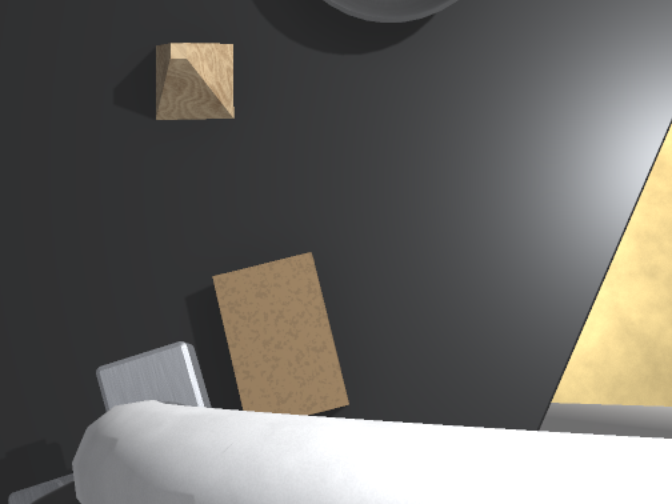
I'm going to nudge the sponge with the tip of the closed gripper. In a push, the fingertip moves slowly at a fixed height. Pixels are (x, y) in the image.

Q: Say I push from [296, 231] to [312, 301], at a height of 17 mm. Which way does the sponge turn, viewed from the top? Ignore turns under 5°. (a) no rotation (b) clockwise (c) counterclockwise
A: b
